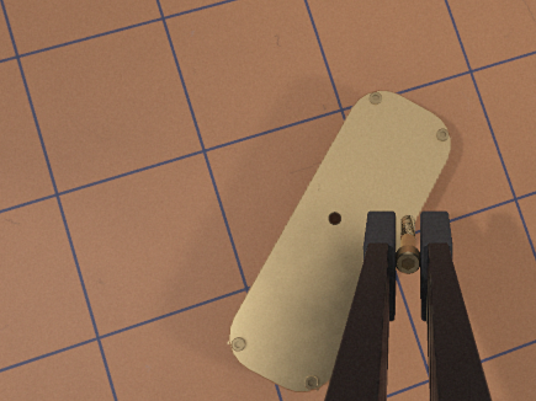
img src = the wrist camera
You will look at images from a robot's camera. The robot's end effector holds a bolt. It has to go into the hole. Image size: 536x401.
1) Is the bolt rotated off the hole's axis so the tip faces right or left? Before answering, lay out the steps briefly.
Tip at (408, 220)
20 mm back along its center line: (408, 255)
If it were straight, that would be at (417, 214)
The difference has a component of 8.4 px left
At about 4.0 px/mm, that's 8.4 / 4.0 = 2.1 mm
Its top leans asin(2.1 / 20) = 6° that way, so its tip points right
Answer: right

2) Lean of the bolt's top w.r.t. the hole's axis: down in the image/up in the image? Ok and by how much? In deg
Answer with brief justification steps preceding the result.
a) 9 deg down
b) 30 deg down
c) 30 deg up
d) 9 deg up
Tip at (408, 220)
20 mm back along its center line: (408, 255)
If it were straight, that would be at (417, 214)
The difference has a component of 40.0 px down in the image
At about 4.03 px/mm, that's 40.0 / 4.03 = 9.9 mm
Its top leans asin(9.9 / 20) = 30° that way, so its tip points up in the image
Answer: b

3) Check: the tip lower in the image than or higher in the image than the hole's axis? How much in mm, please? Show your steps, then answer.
Tip at (408, 220), hole at (334, 218)
Gap along the axis ≈ 33.6 mm
Pushed straight in, it lands at (395, 228)
Its miss has a component of 9.3 px down in the image
Scale that way ≈ 3.09 px/mm
Offset = 9.3 / 3.09 = 3.0 mm
Answer: lower, 3.0 mm

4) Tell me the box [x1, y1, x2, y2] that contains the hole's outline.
[328, 211, 341, 225]

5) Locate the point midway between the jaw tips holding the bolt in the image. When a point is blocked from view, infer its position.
(408, 247)

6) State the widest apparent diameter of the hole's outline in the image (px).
13 px

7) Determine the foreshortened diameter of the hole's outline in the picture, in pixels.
13 px

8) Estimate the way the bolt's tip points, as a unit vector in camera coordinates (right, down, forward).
[0.00, -0.37, 0.93]

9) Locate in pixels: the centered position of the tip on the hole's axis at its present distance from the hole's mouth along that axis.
(336, 208)
